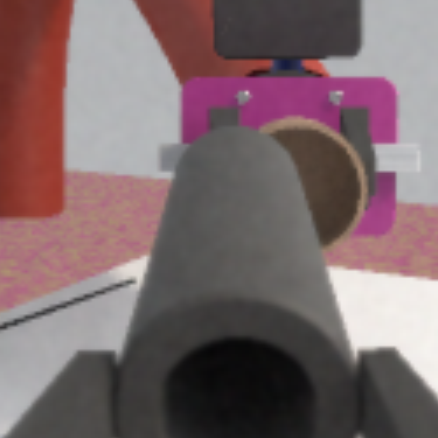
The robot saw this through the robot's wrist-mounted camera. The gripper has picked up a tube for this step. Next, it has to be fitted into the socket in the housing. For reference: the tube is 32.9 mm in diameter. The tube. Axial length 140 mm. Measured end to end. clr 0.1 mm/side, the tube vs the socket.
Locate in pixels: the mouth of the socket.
(297, 191)

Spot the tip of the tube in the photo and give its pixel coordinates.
(236, 189)

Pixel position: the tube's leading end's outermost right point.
(299, 188)

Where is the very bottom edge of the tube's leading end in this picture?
(236, 250)

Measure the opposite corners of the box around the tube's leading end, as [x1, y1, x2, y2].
[172, 126, 298, 249]

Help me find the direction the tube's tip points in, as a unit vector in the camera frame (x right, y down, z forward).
[-0.04, -0.28, 0.96]

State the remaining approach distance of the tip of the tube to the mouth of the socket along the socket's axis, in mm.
Unclear from nearly end-on: about 0 to 19 mm. A look from the side would help.

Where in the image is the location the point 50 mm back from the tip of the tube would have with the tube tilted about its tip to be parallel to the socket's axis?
(228, 210)

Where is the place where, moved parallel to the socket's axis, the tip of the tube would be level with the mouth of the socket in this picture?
(236, 188)

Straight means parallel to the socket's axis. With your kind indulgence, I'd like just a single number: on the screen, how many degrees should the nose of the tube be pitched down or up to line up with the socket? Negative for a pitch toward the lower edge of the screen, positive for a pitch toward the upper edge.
-6.7°

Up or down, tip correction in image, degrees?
Down 6.7°

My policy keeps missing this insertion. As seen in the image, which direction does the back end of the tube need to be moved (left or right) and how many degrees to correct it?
Left, 1.9 degrees
